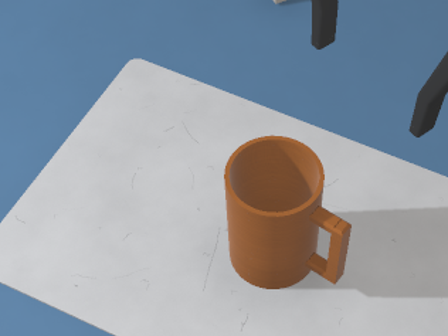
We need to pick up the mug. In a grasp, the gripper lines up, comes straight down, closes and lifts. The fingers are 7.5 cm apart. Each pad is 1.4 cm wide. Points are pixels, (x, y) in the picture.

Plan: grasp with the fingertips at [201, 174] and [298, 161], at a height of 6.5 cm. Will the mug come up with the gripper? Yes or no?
No
